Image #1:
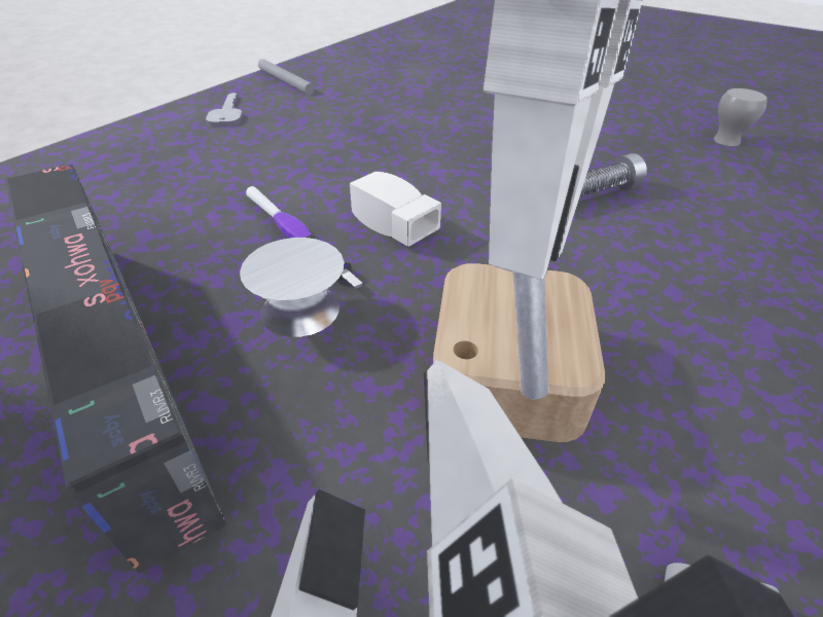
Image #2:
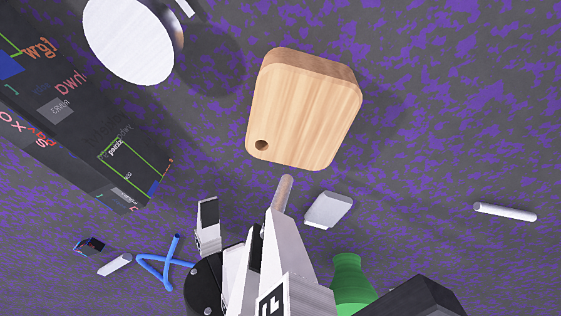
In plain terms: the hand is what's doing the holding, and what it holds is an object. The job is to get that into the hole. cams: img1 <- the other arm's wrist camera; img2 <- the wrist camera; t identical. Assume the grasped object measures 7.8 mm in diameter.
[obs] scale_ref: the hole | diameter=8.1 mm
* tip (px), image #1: [534, 392]
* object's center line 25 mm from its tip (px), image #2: [279, 203]
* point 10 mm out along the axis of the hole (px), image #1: [468, 327]
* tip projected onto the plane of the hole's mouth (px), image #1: [532, 401]
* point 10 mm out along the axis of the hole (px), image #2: [259, 156]
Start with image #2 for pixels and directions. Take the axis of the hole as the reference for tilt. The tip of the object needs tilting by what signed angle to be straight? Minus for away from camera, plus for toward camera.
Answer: +14°
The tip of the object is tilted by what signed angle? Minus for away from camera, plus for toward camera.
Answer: -14°
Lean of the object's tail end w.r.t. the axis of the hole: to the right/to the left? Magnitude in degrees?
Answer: left, 9°
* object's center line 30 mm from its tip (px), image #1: [529, 299]
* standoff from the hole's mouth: 4.3 mm
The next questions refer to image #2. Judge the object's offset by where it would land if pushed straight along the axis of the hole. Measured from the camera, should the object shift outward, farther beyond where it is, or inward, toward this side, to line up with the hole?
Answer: Inward
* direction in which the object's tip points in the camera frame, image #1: [0.15, 0.87, 0.47]
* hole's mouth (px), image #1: [465, 349]
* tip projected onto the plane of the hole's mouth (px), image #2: [287, 174]
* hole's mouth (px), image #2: [261, 145]
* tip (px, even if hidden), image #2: [287, 178]
